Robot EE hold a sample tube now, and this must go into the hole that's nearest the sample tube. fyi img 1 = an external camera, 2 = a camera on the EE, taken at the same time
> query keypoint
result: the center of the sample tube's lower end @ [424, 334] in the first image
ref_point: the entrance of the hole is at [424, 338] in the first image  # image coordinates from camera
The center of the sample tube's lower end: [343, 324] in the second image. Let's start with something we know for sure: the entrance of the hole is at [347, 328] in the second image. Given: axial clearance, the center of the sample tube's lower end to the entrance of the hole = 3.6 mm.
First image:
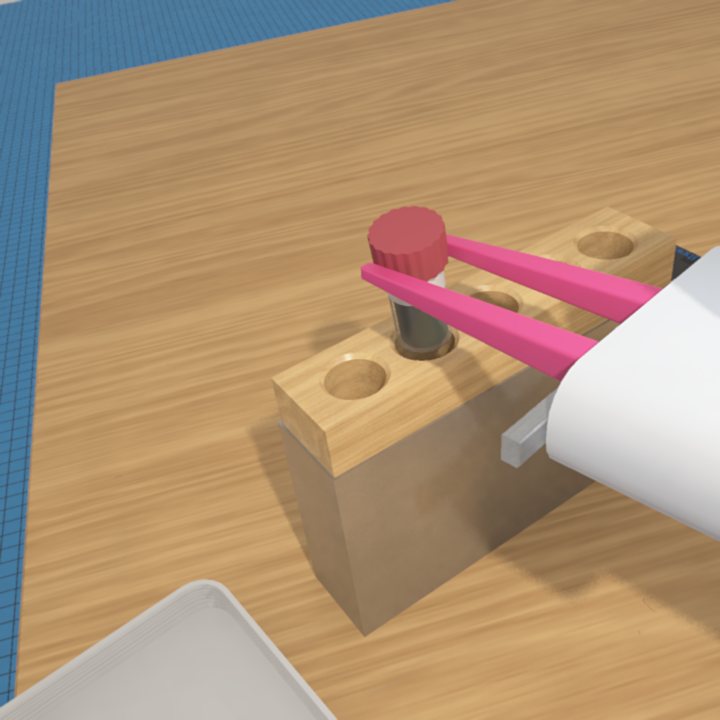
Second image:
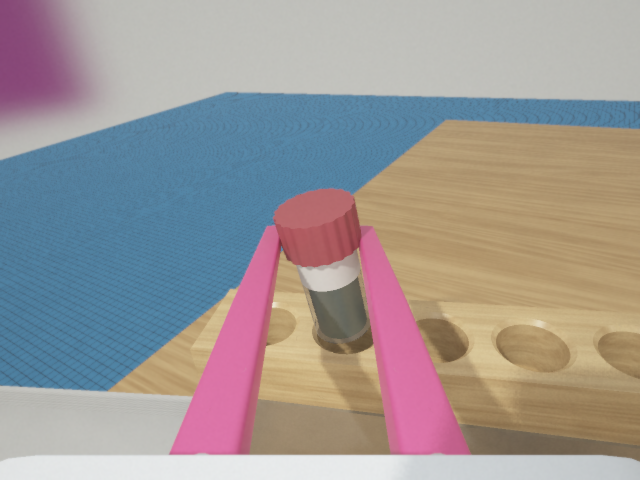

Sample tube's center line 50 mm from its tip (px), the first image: [407, 237]
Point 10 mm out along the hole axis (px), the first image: [422, 318]
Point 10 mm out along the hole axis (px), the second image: [345, 309]
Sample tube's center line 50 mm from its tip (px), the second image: [315, 216]
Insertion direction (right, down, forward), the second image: [0.09, 0.87, 0.48]
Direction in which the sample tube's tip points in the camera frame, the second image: [0.22, 0.84, 0.50]
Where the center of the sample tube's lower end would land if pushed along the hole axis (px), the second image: [344, 331]
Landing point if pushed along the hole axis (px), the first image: [425, 341]
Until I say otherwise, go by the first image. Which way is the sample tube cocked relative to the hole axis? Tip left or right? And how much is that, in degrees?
Right, 4 degrees
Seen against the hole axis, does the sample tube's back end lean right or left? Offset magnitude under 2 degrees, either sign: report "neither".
Left
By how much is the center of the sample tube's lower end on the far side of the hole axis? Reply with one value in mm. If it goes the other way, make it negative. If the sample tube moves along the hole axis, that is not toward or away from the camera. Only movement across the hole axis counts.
-2
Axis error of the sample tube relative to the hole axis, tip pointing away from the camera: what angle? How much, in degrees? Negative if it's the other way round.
+6
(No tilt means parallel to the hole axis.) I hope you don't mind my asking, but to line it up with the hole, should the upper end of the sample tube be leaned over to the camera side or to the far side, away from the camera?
Far side
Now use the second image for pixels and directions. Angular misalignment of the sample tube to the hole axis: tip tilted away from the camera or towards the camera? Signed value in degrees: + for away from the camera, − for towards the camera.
+1
